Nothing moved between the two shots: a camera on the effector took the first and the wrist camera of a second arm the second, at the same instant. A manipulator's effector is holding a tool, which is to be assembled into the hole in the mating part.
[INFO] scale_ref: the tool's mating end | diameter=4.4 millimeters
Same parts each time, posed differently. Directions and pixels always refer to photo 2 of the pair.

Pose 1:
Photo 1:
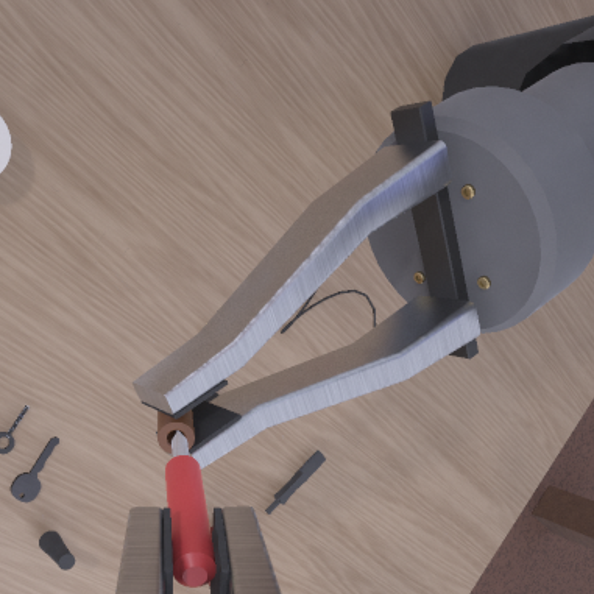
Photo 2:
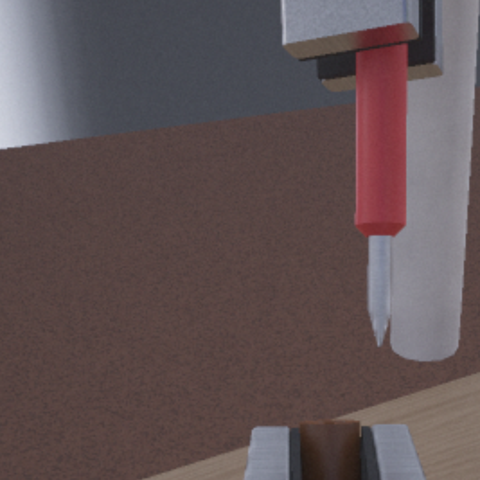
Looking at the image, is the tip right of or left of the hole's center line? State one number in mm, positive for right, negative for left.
9.5
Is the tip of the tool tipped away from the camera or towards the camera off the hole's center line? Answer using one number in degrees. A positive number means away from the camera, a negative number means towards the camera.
2
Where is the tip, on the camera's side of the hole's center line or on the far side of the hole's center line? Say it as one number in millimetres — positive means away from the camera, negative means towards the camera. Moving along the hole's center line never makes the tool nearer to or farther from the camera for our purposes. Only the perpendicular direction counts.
-3.2
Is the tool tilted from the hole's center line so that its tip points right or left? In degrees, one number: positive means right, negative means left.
-1
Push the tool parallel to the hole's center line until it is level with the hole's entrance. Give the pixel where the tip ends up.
(381, 422)

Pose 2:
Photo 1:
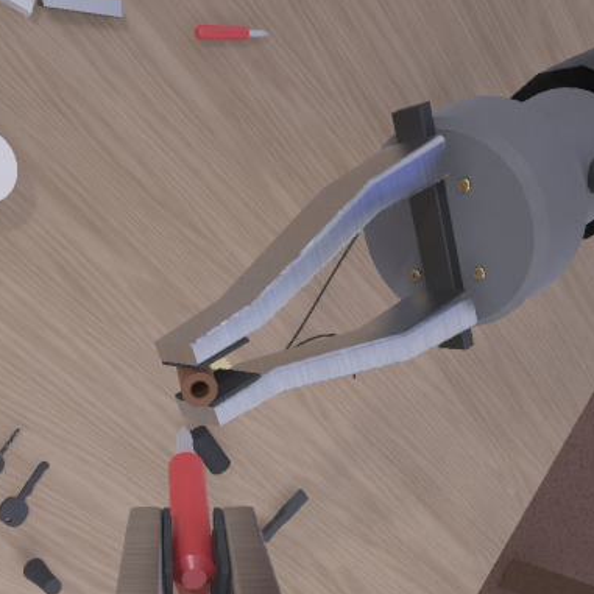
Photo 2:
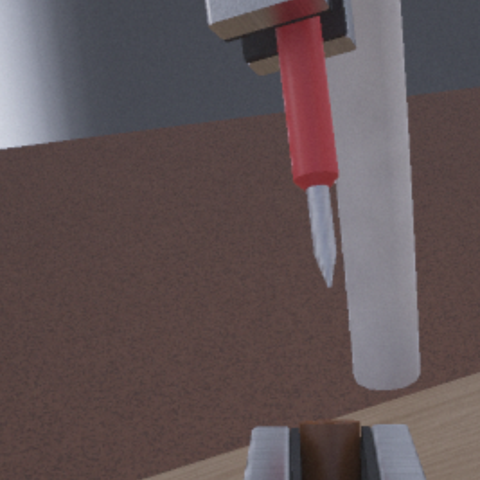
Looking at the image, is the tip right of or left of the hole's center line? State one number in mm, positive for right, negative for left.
0.5
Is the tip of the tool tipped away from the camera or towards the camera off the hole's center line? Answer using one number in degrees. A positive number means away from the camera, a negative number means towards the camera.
-4
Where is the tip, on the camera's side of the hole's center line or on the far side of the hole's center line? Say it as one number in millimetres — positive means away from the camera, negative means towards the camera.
7.2
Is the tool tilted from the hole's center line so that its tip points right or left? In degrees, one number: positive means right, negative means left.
6
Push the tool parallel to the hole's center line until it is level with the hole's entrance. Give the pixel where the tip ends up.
(332, 419)

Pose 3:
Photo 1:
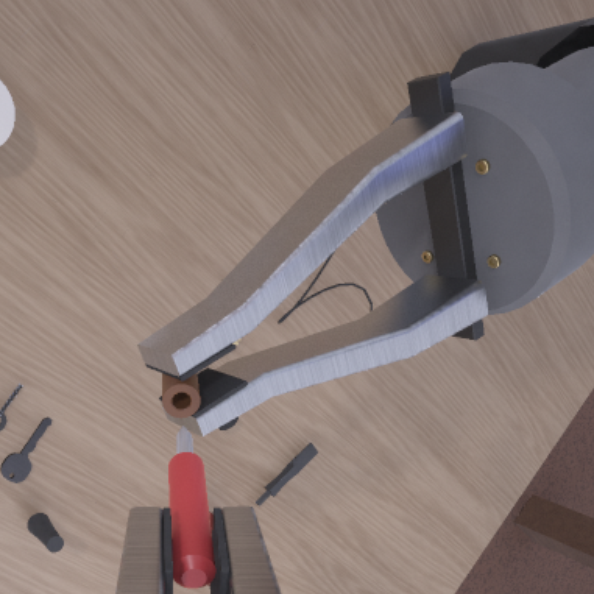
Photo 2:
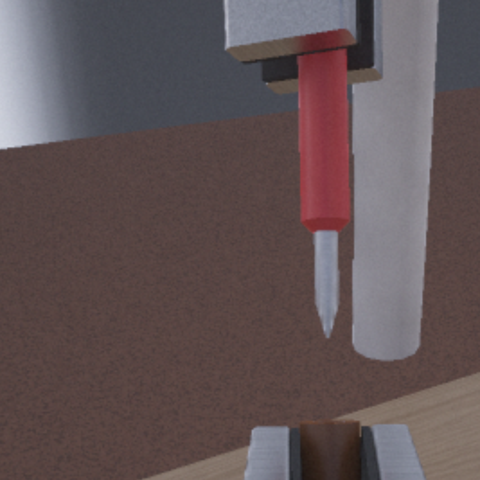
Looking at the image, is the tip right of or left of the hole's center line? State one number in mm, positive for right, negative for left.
0.0
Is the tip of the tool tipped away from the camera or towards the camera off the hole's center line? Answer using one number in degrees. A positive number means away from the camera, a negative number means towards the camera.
0
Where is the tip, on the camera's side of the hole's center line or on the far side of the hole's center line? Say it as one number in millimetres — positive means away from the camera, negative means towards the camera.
0.0
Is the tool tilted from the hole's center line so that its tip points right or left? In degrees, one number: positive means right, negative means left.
0
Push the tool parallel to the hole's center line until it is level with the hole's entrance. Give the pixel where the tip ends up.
(329, 421)

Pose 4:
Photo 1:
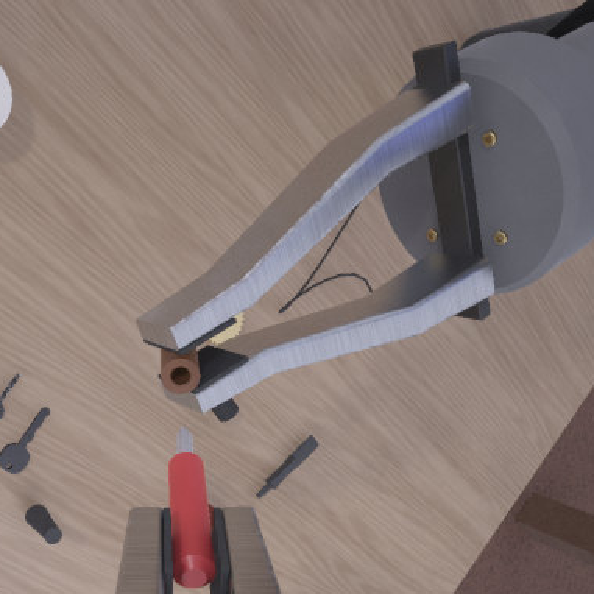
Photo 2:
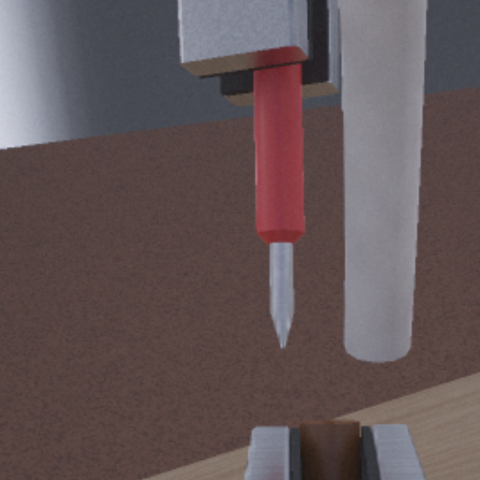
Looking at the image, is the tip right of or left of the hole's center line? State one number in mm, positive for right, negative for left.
-8.5
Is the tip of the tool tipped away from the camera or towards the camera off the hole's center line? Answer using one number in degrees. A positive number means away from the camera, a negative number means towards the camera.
0
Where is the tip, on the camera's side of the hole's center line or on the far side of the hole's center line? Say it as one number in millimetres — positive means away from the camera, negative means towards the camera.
2.5
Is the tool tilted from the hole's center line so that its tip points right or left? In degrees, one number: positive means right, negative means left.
0
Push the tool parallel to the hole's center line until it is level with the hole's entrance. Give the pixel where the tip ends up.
(284, 421)
